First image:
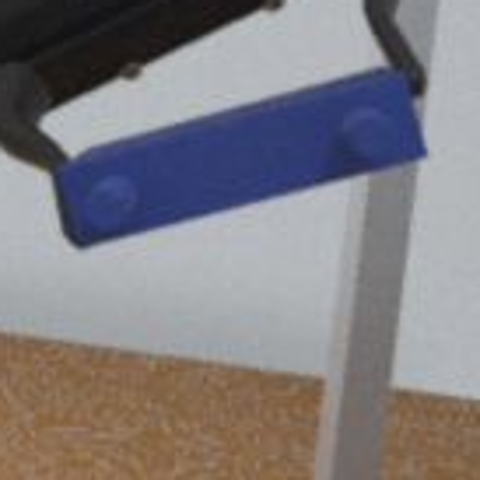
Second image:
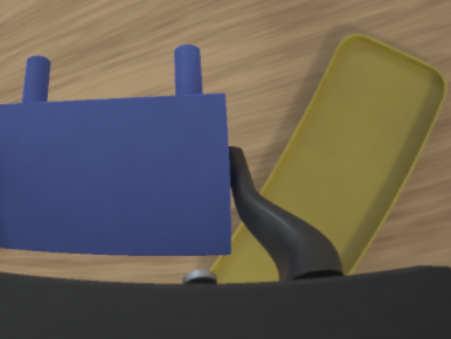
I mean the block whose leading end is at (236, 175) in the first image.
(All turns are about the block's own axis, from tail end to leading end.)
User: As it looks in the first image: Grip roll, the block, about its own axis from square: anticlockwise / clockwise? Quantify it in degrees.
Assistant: Clockwise, 9.7 degrees
